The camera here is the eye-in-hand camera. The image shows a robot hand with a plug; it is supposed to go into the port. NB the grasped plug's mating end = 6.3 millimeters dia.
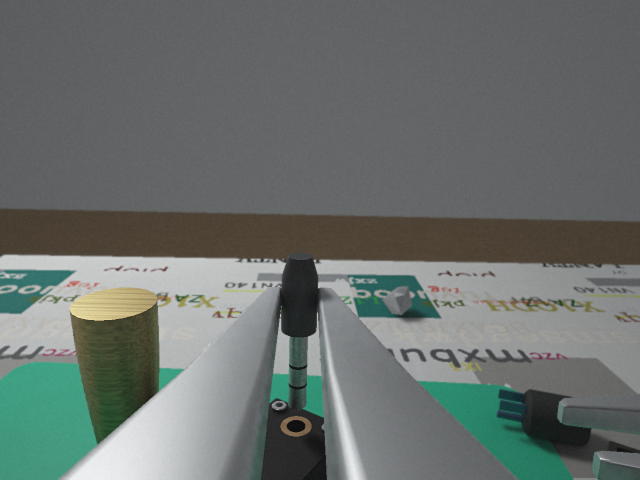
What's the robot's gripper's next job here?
It's lined up and straight, so guide it straight in.

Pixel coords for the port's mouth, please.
[296, 426]

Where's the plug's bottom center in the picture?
[297, 406]

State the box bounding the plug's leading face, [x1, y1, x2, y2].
[290, 402, 303, 410]

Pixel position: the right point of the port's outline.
[305, 426]

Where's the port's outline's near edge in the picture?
[296, 432]

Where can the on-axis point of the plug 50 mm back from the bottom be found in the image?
[300, 273]

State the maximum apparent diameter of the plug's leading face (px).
13 px

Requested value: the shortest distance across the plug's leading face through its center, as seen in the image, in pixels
8 px

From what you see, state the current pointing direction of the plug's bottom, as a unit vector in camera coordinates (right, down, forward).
[-0.03, 0.96, 0.28]

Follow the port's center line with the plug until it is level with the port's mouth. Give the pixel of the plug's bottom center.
[296, 426]

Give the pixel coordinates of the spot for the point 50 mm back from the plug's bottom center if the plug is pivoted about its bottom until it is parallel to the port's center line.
[299, 273]
